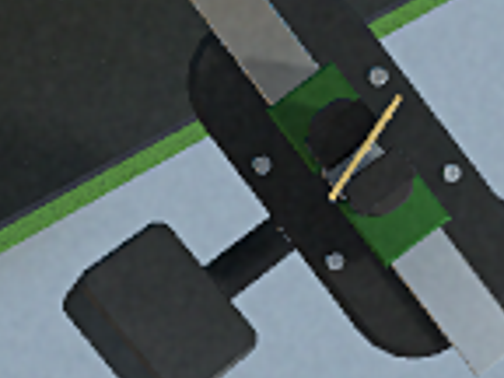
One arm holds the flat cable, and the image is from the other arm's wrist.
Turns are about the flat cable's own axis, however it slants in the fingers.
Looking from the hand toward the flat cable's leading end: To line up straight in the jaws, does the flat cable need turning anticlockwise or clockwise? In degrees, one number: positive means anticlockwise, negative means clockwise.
+19
